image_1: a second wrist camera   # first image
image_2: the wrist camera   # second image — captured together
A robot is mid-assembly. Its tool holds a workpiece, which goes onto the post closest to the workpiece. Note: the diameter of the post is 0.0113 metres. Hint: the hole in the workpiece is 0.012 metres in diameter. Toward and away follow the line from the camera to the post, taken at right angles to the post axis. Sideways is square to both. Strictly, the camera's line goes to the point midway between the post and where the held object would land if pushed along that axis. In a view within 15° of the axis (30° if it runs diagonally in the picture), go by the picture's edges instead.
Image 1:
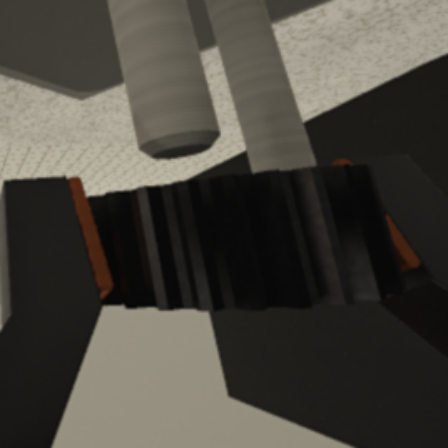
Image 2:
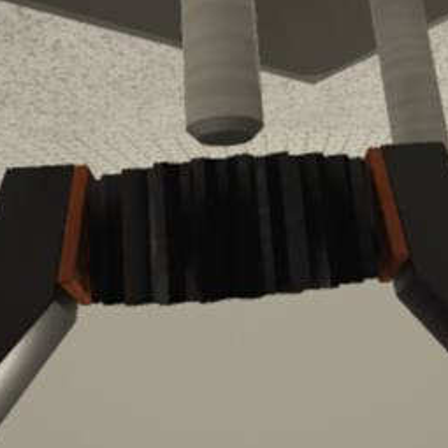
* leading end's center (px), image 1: (200, 188)
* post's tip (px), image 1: (180, 152)
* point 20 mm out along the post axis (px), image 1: (213, 291)
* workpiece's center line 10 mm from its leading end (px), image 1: (215, 261)
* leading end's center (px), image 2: (230, 177)
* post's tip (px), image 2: (225, 139)
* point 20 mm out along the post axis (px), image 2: (234, 285)
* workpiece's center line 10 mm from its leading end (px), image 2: (236, 253)
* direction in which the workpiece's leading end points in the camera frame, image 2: [-0.09, -0.97, 0.21]
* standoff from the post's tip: 6 mm
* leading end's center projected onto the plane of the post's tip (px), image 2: (227, 134)
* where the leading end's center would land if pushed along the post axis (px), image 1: (190, 148)

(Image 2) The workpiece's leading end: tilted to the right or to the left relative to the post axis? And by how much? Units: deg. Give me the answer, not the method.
left, 1.0 degrees

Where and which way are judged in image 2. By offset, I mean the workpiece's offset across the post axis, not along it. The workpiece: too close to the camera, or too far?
Too close

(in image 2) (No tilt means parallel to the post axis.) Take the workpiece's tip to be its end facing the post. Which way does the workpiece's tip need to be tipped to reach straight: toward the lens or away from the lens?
Away from the lens, by 4.8°.

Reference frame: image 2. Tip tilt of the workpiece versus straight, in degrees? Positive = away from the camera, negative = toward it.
-4.8°

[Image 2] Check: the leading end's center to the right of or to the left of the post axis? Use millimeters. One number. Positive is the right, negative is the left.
0

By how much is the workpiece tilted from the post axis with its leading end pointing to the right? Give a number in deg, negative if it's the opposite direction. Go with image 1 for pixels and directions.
+1.7

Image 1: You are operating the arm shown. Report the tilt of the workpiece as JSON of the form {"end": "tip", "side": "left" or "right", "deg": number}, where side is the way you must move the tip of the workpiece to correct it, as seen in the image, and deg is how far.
{"end": "tip", "side": "left", "deg": 1.7}

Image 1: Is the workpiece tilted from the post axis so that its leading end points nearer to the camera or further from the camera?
nearer

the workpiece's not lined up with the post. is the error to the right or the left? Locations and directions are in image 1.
to the right
